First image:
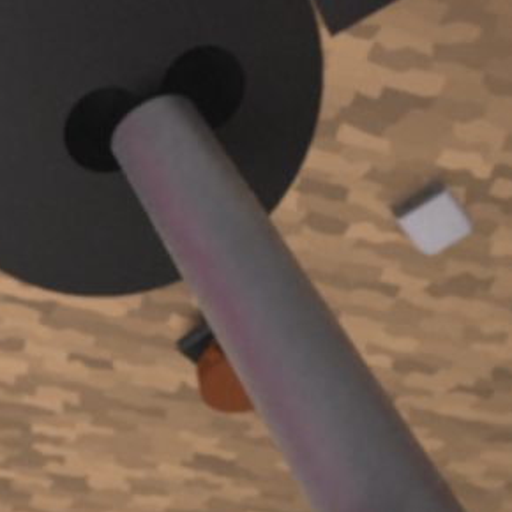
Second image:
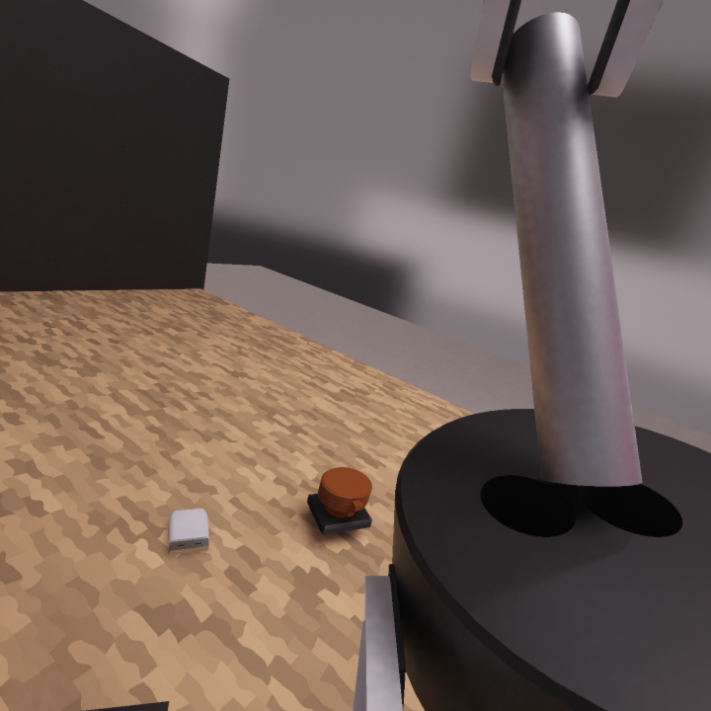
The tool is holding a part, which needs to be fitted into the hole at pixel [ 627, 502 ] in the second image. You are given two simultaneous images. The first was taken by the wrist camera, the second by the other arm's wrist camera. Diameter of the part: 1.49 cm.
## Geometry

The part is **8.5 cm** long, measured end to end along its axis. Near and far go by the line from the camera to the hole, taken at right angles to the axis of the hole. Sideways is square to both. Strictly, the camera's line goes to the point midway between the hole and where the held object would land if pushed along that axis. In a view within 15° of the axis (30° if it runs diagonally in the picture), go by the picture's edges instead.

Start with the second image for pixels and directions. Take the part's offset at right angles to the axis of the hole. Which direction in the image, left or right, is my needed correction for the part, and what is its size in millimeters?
Right, 6.0 mm

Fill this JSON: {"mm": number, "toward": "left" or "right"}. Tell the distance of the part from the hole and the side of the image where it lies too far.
{"mm": 6.0, "toward": "left"}

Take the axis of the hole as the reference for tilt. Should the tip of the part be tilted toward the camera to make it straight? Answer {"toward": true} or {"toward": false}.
{"toward": false}

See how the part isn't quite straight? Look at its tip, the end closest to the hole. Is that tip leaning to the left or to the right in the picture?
Right
